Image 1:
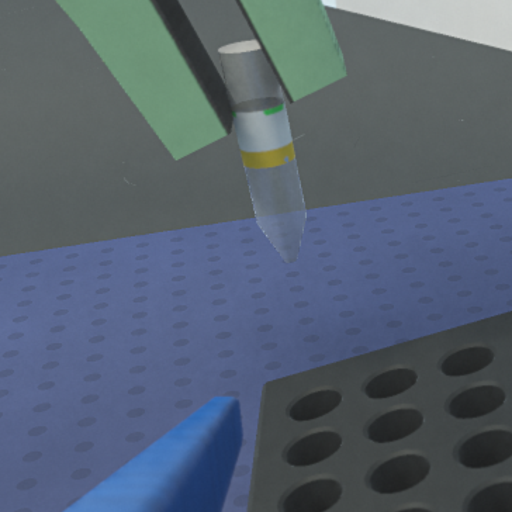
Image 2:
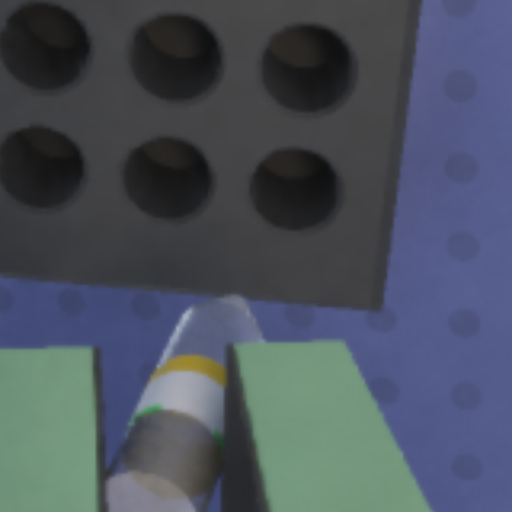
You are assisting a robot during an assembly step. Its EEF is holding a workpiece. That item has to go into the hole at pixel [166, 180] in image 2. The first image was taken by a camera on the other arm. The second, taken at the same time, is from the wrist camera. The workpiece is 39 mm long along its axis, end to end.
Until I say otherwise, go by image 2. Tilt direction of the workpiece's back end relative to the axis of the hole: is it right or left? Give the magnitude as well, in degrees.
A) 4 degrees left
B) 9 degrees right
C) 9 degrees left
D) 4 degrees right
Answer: C
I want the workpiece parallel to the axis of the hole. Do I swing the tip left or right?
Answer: left
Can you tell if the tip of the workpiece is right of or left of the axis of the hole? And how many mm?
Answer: 10 mm right
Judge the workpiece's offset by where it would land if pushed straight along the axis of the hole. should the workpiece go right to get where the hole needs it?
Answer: no
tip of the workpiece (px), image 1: (290, 260)
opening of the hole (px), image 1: (390, 380)
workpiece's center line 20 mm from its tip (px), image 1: (268, 156)
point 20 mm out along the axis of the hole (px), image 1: (359, 295)
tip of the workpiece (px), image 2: (235, 304)
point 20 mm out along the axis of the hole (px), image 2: (151, 251)
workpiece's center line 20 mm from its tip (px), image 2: (194, 401)
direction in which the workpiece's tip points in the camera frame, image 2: [0.22, -0.33, 0.92]
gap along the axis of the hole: 31 mm
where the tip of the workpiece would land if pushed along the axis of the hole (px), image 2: (244, 186)
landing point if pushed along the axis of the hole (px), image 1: (343, 394)
